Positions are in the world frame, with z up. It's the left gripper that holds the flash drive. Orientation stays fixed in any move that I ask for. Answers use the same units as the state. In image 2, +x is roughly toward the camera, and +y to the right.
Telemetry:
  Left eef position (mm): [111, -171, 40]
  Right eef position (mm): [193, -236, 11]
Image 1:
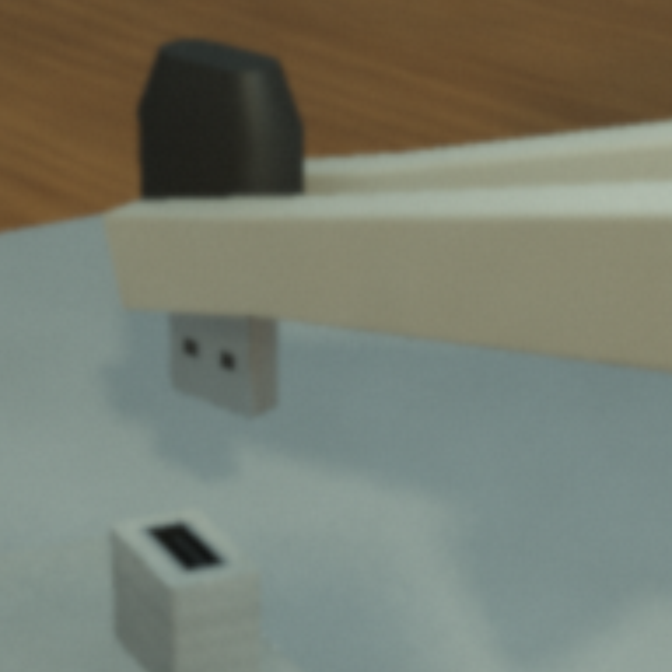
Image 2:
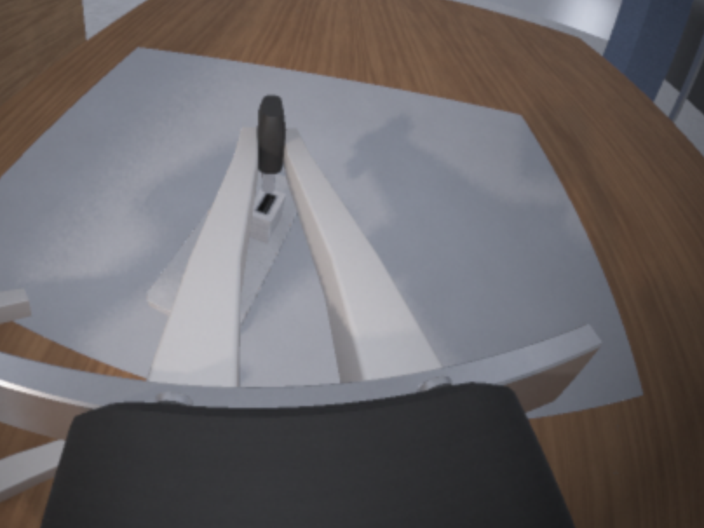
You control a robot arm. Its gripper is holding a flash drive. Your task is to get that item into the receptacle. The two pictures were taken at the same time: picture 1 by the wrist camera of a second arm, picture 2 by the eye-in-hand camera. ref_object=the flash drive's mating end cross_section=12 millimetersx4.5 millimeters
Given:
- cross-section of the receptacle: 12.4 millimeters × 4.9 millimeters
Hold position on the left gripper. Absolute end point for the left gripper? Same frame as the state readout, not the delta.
[111, -171, 40]

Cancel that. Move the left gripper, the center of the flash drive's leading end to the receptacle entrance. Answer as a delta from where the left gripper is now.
[-8, 2, -21]
